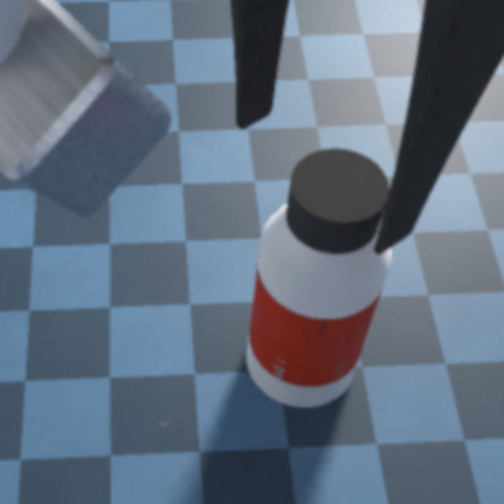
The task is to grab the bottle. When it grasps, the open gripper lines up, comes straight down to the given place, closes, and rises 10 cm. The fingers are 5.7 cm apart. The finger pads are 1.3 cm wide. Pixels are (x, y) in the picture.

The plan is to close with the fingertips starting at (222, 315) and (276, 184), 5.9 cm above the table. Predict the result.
It slips out as the fingers close.
